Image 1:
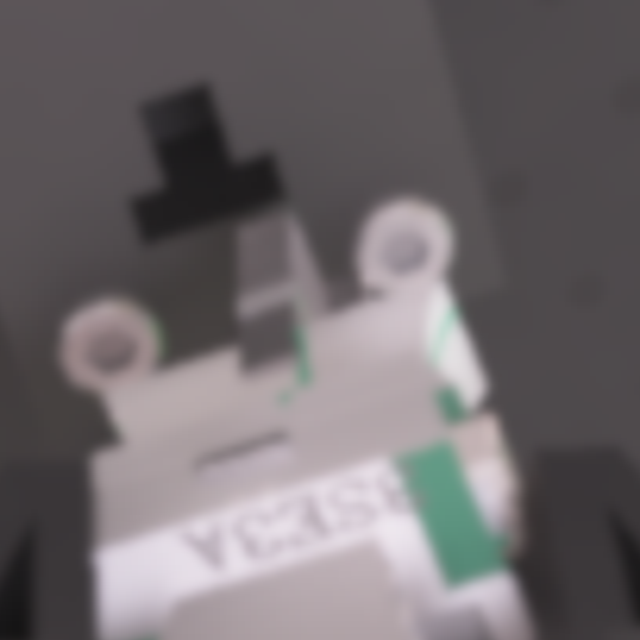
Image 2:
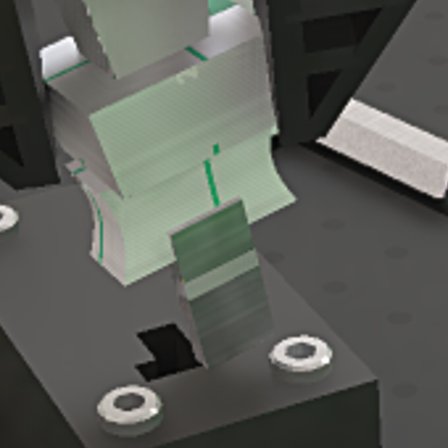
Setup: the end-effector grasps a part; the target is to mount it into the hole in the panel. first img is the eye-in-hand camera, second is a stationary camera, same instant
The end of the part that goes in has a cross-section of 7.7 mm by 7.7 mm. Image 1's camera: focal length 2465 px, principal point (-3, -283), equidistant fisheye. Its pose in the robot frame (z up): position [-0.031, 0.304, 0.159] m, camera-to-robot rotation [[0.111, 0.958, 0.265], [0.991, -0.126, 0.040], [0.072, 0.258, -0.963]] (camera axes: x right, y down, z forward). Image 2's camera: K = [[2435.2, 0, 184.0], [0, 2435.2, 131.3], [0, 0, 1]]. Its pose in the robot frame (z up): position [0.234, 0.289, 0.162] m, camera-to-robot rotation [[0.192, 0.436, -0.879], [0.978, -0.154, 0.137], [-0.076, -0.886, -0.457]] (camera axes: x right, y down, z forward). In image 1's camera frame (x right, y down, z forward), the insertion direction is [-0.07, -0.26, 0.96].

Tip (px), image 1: (287, 271)
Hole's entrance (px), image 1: (194, 158)
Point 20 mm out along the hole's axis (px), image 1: (252, 328)
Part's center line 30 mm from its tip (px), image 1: (302, 591)
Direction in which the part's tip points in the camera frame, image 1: [0.08, -0.29, 0.95]
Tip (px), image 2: (223, 336)
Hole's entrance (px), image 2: (171, 348)
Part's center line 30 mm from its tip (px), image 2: (151, 69)
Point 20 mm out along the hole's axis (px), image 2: (155, 170)
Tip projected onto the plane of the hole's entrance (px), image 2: (226, 372)
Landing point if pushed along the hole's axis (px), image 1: (275, 238)
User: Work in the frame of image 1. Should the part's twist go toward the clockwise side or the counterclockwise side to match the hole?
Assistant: clockwise
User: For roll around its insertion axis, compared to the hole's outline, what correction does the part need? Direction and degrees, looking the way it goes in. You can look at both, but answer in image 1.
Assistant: Clockwise 6°
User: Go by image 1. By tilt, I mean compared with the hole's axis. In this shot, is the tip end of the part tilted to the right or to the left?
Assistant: It's tilted to the right.
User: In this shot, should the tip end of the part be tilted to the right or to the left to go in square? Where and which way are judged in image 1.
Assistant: It should be tilted to the left.
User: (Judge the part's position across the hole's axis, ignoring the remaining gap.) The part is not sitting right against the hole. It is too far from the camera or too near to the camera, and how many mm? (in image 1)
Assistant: Too far from the camera, by 6.7 mm.
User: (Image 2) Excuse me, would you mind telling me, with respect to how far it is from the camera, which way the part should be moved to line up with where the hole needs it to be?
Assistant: Farther from the camera
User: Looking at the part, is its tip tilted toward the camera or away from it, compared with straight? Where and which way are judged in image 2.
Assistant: away
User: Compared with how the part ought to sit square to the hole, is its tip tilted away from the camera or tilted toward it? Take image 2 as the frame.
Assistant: Away from the camera
